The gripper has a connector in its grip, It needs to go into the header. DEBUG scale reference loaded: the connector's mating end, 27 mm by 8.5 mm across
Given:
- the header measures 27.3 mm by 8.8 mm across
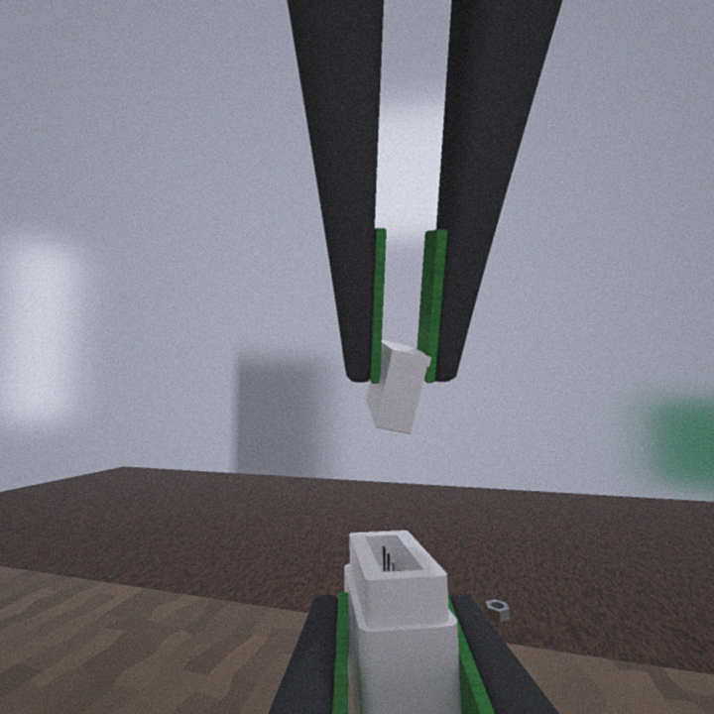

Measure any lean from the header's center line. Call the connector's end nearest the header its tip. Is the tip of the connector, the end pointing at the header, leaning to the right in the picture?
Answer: No

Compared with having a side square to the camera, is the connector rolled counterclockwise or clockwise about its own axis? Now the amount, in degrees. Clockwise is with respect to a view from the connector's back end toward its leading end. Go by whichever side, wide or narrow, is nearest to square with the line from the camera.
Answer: 11° counterclockwise

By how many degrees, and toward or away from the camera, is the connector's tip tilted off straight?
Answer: 15 degrees, away from the camera.

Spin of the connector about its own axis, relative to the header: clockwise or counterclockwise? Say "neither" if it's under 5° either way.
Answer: neither

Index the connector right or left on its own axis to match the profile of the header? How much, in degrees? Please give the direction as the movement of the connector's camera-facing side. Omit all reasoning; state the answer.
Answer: 1° right

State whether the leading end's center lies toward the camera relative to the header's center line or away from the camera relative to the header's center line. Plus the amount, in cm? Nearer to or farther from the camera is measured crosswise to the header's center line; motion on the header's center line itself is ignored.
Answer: 0.6 cm away

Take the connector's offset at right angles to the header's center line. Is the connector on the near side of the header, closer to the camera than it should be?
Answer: No
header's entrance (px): (390, 550)
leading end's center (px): (385, 415)
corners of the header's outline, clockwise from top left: (364, 536), (396, 534), (424, 569), (382, 572)
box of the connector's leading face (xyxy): [365, 400, 410, 434]
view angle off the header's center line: 74°
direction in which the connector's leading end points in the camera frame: [-0.22, 0.97, 0.12]
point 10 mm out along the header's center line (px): (389, 506)
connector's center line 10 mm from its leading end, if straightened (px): (384, 378)
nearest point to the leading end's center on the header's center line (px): (386, 415)
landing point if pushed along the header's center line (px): (388, 543)
